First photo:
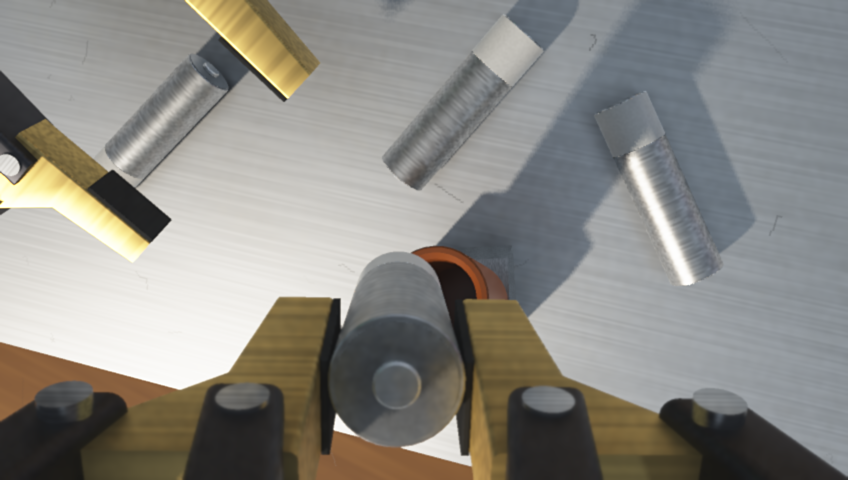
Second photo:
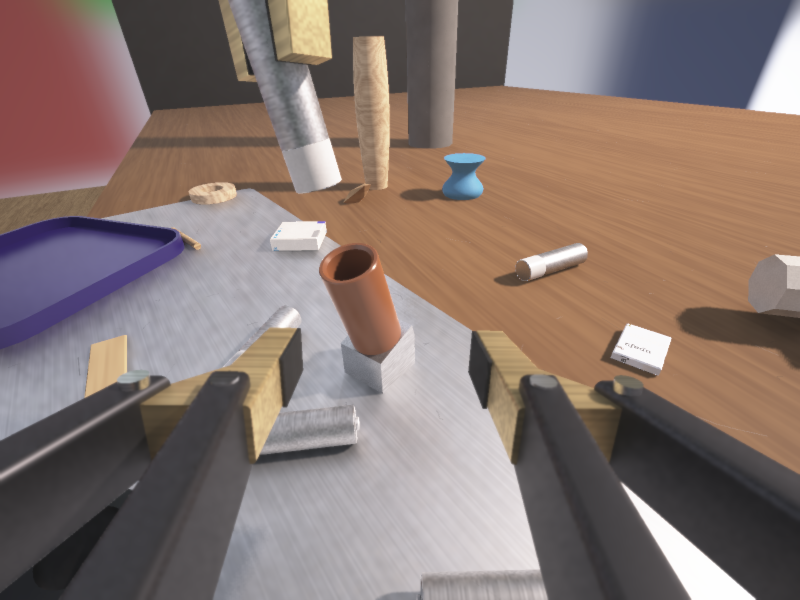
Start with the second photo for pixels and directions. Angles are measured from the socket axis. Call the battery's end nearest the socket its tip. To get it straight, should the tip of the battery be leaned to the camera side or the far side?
Lean it 18° to the far side.
